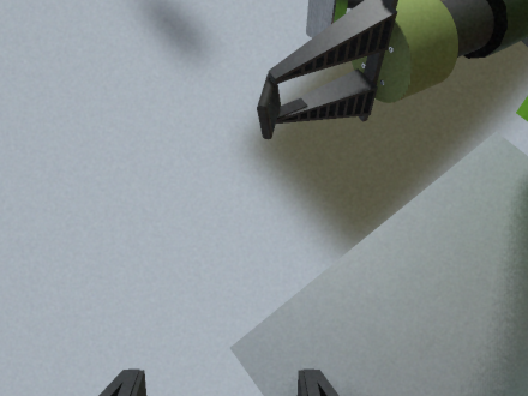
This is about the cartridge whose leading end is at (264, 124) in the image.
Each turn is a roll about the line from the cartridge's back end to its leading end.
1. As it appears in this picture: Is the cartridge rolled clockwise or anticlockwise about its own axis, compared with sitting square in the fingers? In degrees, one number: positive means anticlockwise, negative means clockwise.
+8
